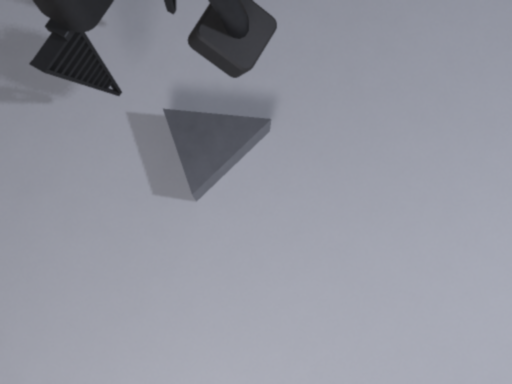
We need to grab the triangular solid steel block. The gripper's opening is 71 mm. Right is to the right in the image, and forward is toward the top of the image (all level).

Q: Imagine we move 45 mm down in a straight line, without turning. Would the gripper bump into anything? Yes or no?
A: No
